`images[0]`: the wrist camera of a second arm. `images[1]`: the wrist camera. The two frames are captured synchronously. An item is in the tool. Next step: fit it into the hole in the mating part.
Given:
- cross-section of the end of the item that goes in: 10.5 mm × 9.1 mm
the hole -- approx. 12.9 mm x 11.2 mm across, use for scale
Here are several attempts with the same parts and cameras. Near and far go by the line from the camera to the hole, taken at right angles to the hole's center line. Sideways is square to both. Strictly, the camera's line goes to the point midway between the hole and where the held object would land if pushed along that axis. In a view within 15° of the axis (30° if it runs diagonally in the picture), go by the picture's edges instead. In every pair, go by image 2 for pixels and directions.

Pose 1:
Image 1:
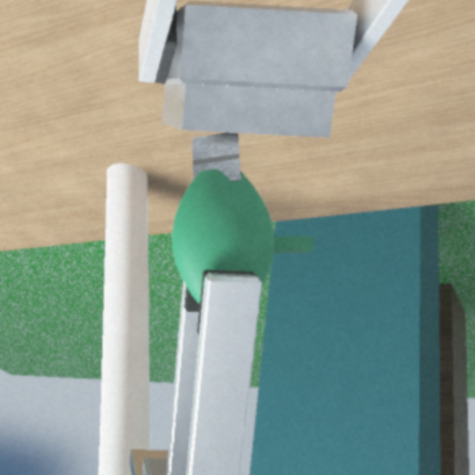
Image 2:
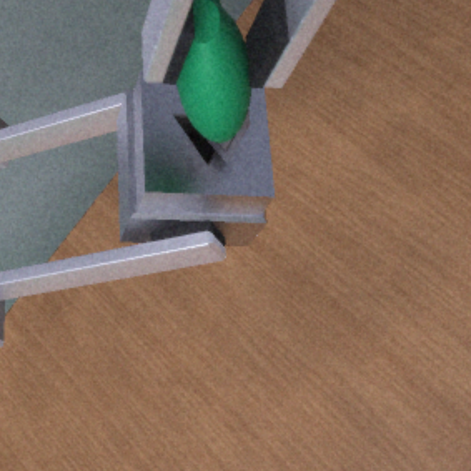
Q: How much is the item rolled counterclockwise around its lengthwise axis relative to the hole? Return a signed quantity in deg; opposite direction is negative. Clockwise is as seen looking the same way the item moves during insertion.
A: 0
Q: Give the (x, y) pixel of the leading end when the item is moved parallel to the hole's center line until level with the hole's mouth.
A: [223, 146]

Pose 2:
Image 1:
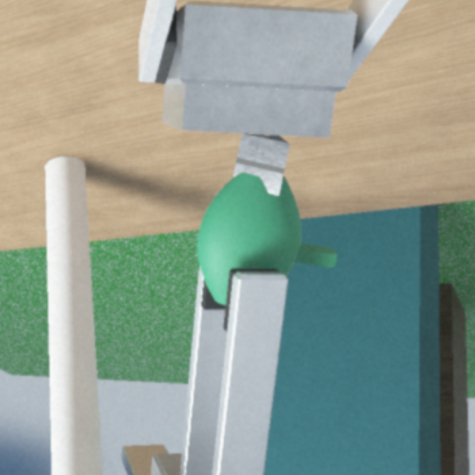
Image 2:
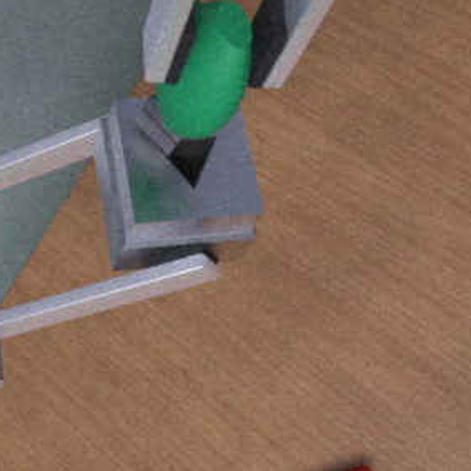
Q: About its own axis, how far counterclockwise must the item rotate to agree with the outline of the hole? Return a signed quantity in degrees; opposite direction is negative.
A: -6
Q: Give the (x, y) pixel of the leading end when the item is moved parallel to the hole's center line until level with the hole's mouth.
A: [159, 133]

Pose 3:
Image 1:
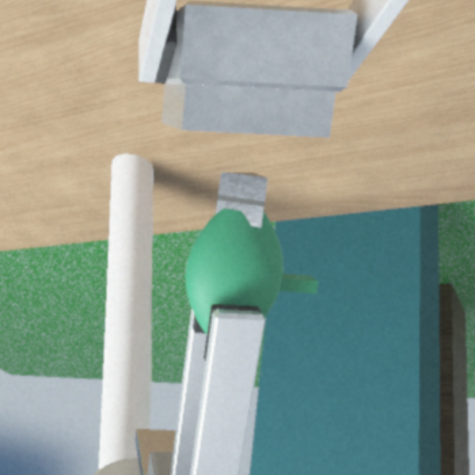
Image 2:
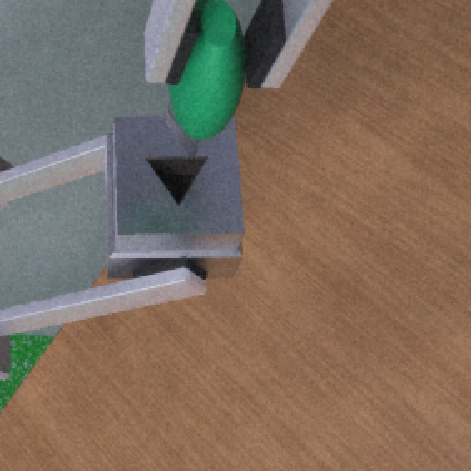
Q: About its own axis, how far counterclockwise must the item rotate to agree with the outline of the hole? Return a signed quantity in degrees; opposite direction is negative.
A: 0
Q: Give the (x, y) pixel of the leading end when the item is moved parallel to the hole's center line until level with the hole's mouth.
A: [185, 158]
